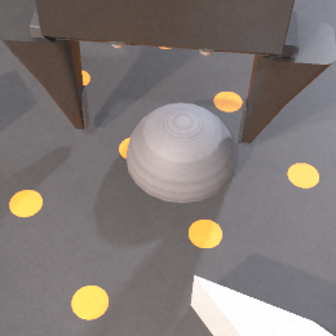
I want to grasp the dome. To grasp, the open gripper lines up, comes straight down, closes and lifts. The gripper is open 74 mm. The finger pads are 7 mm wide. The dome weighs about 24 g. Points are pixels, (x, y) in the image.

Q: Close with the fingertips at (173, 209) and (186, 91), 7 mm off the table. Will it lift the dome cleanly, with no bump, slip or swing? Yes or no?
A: Yes
